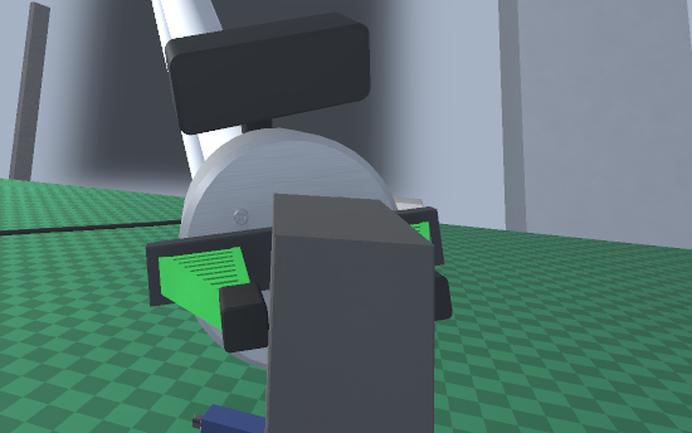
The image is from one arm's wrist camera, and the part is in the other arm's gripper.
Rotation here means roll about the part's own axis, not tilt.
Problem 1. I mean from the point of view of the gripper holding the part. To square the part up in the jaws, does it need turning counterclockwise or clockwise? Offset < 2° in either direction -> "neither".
Clockwise

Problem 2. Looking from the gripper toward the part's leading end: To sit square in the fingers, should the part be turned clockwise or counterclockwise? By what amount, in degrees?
Clockwise, 9°

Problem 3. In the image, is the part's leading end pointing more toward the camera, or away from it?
Toward

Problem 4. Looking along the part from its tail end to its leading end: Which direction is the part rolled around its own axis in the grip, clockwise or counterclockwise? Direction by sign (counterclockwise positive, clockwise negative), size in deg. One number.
9
